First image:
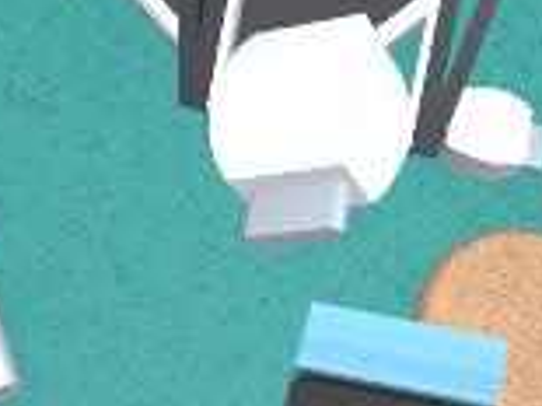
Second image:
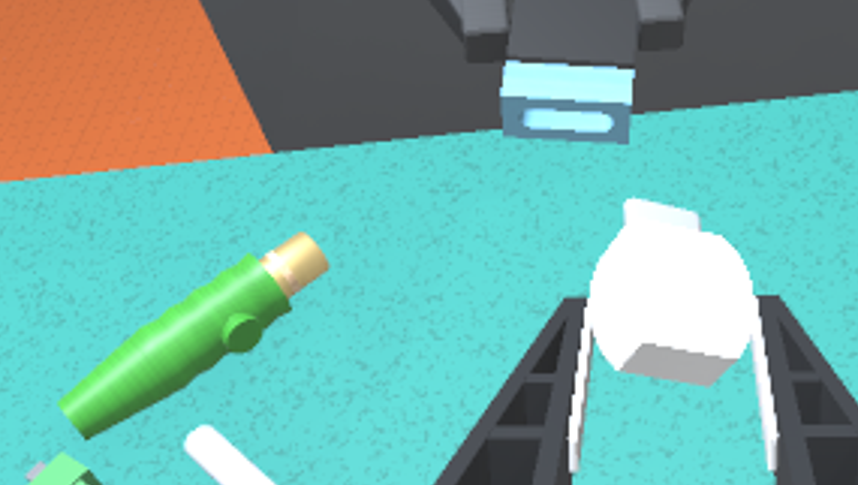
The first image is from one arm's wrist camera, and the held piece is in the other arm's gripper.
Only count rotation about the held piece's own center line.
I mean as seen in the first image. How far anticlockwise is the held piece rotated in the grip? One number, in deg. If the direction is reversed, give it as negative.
27.0

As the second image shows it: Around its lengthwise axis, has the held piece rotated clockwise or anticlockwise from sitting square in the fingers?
clockwise
